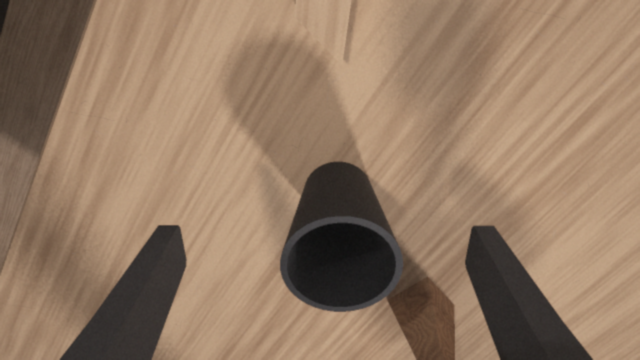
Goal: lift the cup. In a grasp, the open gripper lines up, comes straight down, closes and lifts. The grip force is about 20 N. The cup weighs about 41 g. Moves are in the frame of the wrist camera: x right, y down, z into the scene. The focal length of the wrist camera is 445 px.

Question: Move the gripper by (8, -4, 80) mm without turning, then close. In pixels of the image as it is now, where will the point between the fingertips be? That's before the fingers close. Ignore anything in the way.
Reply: (339, 213)

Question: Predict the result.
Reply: It's held firmly, and lifts cleanly.
